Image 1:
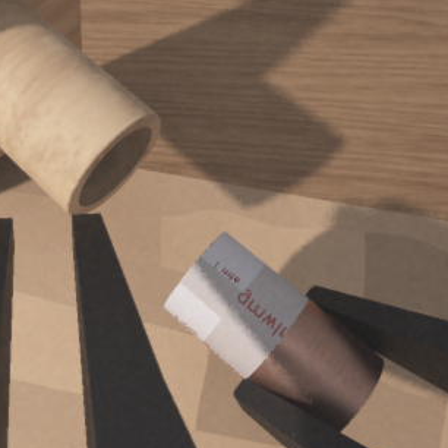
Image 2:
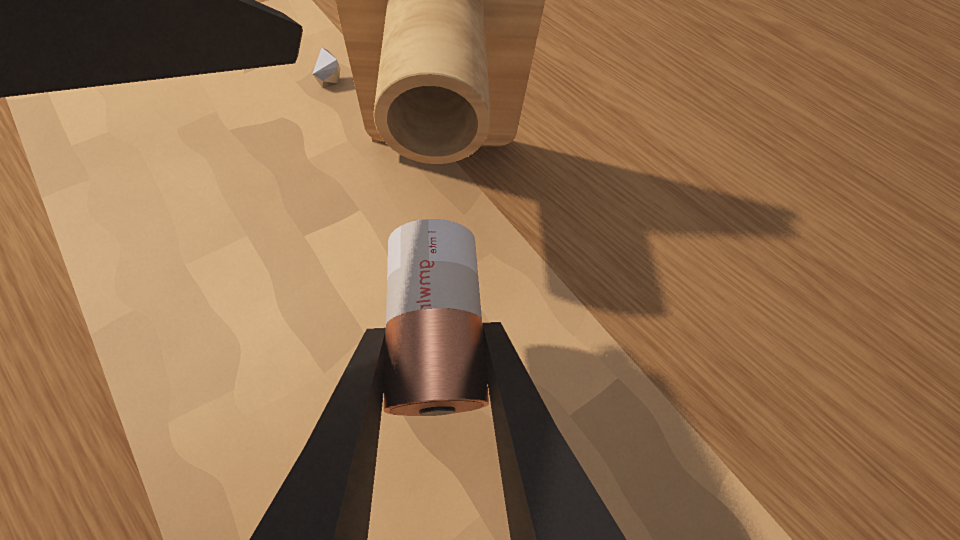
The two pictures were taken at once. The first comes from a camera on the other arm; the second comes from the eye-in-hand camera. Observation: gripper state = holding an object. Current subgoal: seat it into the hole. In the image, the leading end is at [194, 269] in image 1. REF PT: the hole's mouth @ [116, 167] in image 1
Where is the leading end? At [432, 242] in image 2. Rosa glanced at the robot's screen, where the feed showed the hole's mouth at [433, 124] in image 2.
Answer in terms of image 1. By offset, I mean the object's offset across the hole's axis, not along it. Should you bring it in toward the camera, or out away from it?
In toward the camera
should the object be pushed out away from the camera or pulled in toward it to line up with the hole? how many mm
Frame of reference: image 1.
pulled in toward the camera, 21 mm
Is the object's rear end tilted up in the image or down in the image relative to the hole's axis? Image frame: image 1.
Up
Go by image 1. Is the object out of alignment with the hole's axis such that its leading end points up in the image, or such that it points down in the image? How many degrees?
Down, 2.5°
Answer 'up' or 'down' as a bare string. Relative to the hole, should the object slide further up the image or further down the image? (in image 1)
up
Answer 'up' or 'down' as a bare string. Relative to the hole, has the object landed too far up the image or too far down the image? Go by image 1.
down
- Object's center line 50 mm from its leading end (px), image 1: [319, 375]
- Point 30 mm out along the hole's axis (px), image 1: [185, 229]
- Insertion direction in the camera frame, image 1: [-0.71, -0.62, 0.33]
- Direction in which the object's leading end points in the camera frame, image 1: [-0.74, -0.59, 0.31]
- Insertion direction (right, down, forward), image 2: [-0.03, -0.89, 0.45]
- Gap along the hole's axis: 38 mm
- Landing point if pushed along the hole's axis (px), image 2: [434, 165]
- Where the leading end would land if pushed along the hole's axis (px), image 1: [114, 194]
